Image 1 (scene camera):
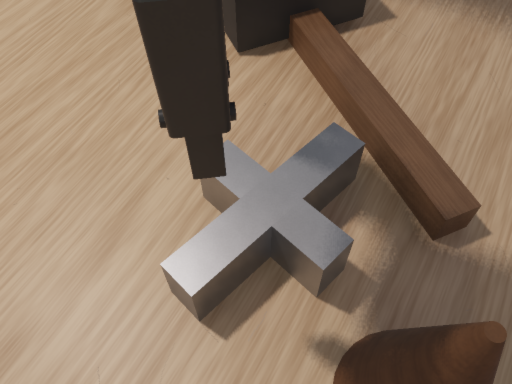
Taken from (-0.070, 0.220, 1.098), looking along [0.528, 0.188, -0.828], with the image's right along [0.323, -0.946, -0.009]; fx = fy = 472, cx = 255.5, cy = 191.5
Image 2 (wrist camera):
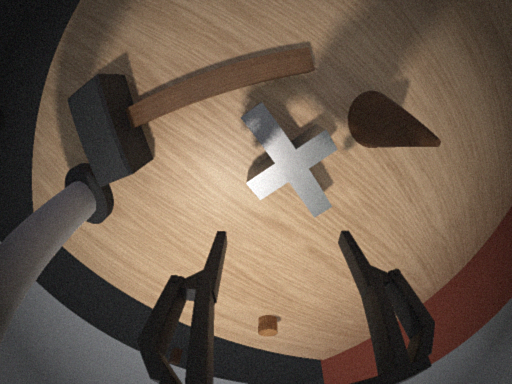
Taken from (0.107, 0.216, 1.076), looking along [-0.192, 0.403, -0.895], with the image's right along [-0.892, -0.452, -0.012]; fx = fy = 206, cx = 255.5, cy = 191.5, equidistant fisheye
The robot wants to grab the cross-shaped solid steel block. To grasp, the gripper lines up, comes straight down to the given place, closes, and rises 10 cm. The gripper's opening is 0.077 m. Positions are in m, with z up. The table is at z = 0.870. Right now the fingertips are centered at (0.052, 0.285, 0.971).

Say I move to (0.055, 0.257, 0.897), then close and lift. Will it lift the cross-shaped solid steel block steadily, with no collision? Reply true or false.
true
